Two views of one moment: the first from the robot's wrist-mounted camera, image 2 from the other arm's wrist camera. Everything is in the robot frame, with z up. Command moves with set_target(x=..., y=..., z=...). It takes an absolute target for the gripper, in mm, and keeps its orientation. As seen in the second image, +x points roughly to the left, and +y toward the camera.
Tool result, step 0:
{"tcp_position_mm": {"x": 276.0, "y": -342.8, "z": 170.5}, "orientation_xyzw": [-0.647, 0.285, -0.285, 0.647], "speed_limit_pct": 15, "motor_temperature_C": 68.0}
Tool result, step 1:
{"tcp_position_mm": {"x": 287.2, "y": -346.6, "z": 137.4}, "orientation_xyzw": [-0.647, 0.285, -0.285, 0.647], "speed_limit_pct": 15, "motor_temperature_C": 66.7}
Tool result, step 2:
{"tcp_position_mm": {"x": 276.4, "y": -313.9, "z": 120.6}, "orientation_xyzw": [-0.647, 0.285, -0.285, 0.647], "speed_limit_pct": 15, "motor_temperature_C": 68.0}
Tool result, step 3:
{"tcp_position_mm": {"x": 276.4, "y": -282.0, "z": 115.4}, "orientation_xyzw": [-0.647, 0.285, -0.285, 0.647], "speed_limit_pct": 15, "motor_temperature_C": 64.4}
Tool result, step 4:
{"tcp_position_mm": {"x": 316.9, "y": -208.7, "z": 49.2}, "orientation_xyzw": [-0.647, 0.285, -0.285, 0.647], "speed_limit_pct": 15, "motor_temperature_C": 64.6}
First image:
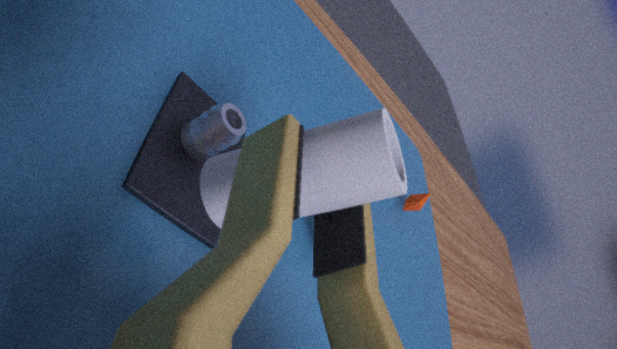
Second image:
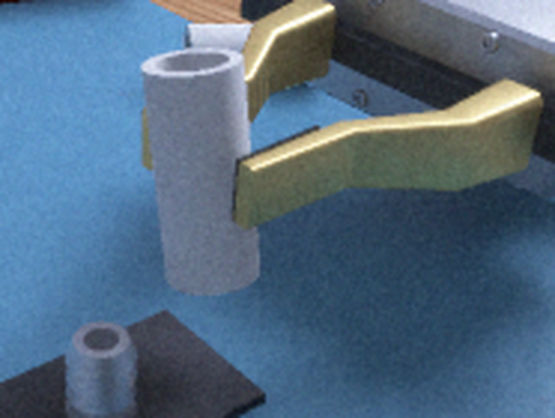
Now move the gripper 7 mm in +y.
set_target(x=316.9, y=-201.7, z=49.2)
